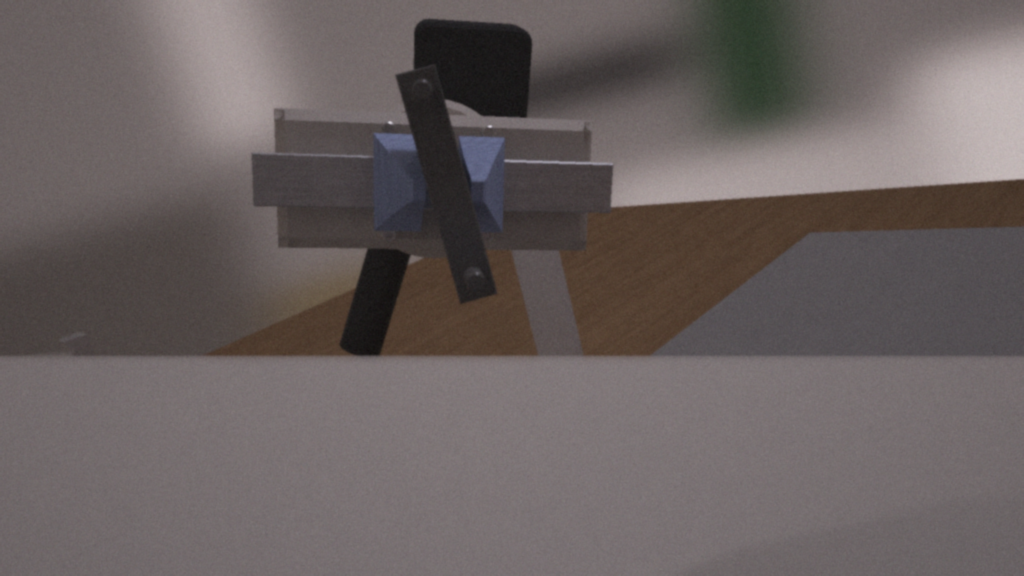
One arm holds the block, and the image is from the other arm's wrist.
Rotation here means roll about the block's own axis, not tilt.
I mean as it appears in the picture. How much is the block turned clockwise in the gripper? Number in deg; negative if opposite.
-16
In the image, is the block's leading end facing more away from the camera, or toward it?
toward
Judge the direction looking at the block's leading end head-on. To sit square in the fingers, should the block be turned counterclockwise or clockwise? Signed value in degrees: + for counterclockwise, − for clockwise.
-16
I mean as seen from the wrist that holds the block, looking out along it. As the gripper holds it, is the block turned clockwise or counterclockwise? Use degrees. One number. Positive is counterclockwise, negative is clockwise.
-16
